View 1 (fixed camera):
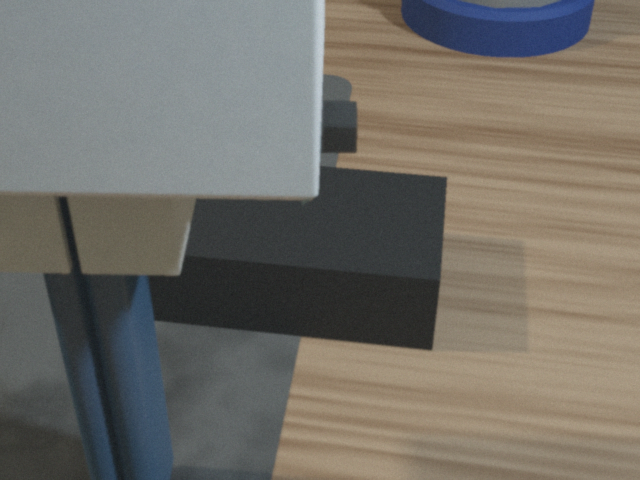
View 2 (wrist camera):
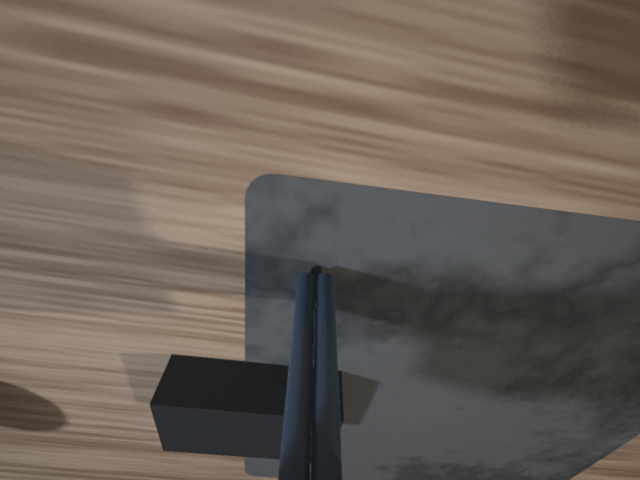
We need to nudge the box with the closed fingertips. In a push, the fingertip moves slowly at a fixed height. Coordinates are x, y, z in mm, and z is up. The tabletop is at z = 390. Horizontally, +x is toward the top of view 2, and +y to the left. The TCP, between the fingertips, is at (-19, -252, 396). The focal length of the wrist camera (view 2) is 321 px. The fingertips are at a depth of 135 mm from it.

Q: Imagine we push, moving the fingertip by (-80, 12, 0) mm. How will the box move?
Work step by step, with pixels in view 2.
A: The push goes from (315, 292) to (295, 393).
In view 2, it goes mostly down.
The center of mass is at (252, 410). Projected to the push's height, it's at (254, 397).
The push's line passes right of the center of mass.
Pushing down, right of the center of mass, turns it clockwise.
Answer: It slides, and turns clockwise by about 25° (seen from above).

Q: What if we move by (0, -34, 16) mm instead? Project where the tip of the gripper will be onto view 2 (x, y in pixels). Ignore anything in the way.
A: (405, 322)

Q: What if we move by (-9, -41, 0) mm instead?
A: (408, 308)

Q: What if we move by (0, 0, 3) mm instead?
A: (315, 298)

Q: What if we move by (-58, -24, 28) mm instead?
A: (367, 429)

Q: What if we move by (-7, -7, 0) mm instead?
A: (332, 304)
